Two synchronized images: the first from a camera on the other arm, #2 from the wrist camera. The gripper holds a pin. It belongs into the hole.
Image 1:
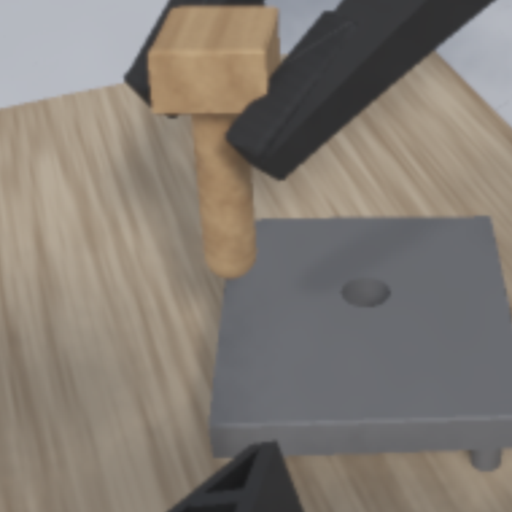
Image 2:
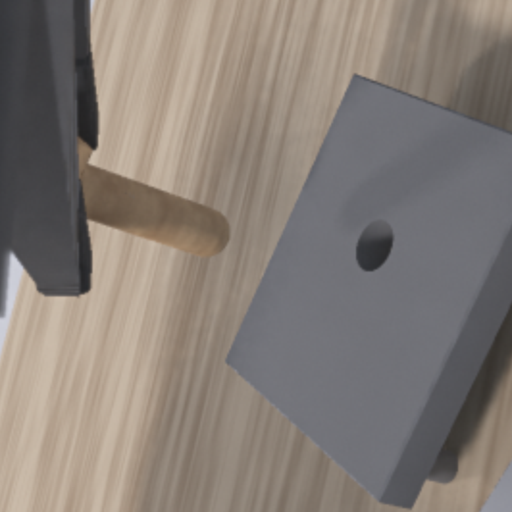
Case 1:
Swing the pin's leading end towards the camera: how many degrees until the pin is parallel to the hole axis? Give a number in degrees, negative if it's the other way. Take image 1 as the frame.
0
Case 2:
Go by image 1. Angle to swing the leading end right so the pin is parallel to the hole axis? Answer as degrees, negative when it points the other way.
0
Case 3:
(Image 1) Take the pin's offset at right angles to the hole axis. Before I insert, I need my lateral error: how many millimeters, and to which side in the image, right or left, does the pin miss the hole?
21.4 mm, left
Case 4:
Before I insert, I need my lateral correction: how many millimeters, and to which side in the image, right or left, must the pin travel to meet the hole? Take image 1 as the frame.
21.4 mm, right
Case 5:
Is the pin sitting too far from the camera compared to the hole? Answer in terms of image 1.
No
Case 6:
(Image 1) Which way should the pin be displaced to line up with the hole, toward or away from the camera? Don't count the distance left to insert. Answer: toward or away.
away
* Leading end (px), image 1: (232, 273)
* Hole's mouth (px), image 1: (365, 292)
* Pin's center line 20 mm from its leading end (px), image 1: (223, 160)
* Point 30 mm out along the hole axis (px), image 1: (367, 135)
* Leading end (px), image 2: (225, 239)
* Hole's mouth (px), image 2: (374, 245)
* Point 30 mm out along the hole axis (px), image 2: (216, 186)
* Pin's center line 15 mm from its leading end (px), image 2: (148, 212)
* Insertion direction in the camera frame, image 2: [0.80, 0.27, 0.53]
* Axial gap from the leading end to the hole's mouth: 11.8 mm
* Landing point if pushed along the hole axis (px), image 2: (281, 258)
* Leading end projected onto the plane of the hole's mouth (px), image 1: (238, 332)
